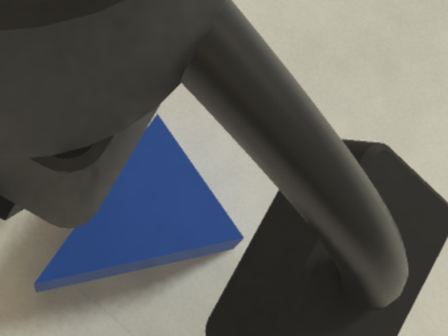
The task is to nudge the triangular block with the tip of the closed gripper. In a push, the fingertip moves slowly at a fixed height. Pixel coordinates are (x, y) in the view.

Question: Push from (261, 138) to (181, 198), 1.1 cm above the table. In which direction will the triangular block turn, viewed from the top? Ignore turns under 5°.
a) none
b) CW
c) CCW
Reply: a
